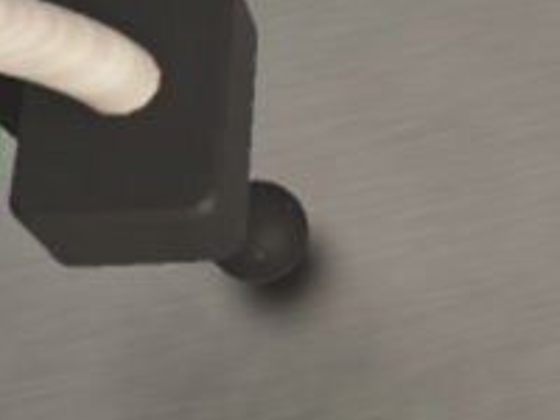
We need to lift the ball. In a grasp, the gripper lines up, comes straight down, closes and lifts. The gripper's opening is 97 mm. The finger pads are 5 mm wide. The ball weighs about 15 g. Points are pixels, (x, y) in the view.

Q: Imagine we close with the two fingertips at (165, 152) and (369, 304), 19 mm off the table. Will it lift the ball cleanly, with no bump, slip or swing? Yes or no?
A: Yes
